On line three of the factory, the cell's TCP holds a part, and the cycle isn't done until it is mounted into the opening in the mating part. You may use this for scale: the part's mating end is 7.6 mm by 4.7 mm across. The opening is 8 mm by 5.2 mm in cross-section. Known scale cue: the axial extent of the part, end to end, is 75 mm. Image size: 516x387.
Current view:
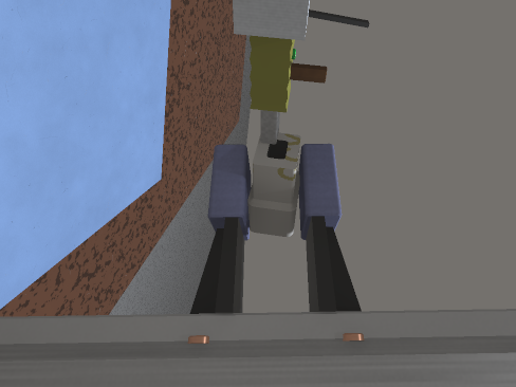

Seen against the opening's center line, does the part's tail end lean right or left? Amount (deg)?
0 degrees
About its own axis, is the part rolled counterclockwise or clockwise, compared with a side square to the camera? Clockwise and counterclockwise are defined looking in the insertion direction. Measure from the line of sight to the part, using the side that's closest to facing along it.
clockwise
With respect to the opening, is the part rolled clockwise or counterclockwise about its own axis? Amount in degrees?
counterclockwise, 2 degrees
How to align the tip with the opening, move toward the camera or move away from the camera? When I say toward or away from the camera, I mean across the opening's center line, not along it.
toward
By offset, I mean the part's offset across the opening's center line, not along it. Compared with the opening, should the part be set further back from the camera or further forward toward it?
Further forward
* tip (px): (269, 135)
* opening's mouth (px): (277, 148)
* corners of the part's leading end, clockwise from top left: (263, 127), (279, 129), (276, 144), (259, 143)
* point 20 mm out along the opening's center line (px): (281, 86)
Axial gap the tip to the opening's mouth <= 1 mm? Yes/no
yes
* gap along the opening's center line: 0.2 mm
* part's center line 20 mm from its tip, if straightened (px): (272, 73)
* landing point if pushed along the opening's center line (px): (269, 136)
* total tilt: 1 degree
